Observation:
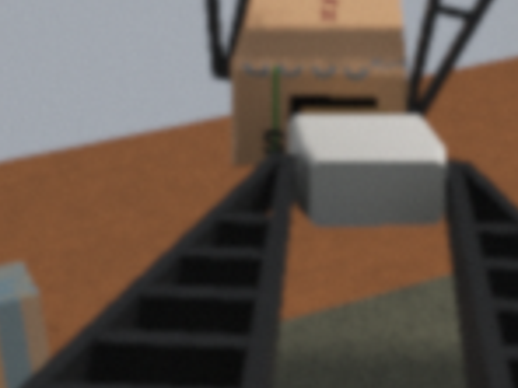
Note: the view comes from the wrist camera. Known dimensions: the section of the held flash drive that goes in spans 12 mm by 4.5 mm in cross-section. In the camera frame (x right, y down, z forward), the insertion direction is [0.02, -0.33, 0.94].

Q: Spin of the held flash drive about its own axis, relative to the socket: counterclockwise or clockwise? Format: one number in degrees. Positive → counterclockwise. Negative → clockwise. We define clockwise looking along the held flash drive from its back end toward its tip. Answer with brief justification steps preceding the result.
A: Across its tip, its midline runs from [300, 123] to [388, 123]
Matched to the socket, that would run from [300, 123] to [388, 123]
So it's rolled about 0°
Answer: 0

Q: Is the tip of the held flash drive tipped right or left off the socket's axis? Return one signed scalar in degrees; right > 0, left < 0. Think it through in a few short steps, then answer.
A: Tip at [344, 123]
30 mm back along its center line: [376, 191]
If it were straight, that would be at [341, 228]
The difference has a component of 32.9 px right
At about 8.95 px/mm, that's 32.9 / 8.95 = 3.7 mm
Its back end leans asin(3.7 / 30) = 7° that way, so its tip points left
Answer: -7

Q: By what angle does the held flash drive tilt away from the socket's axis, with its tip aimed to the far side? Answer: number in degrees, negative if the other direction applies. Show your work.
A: Tip at [344, 123]
30 mm back along its center line: [376, 191]
If it were straight, that would be at [341, 228]
The difference has a component of 36.9 px to the near side
At about 8.01 px/mm, that's 36.9 / 8.01 = 4.6 mm
Its back end leans asin(4.6 / 30) = 9° that way, so its tip points to the far side
Answer: 9

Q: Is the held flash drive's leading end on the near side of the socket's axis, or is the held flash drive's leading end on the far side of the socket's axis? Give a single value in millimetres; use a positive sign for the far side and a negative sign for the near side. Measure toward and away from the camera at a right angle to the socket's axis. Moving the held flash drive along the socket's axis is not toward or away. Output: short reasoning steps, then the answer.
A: Tip at [344, 123], socket at [333, 111]
Gap along the axis ≈ 3.7 mm
Pushed straight in, it lands at [344, 113]
Its miss has a component of 1.2 px to the far side
Scale that way ≈ 6.62 px/mm
Offset = 1.2 / 6.62 = 0.2 mm
Answer: 0.2

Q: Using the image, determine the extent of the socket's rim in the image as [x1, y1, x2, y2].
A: [288, 93, 379, 129]

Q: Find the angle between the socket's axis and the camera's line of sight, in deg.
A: 23°

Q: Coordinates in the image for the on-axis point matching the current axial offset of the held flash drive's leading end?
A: [333, 122]
